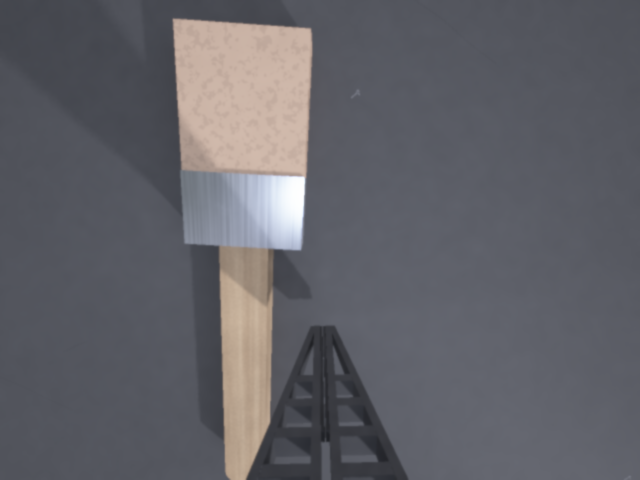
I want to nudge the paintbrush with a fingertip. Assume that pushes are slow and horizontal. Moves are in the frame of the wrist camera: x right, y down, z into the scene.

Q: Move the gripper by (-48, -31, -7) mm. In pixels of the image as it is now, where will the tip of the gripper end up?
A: (200, 257)

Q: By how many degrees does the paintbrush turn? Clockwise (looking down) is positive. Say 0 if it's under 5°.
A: 22
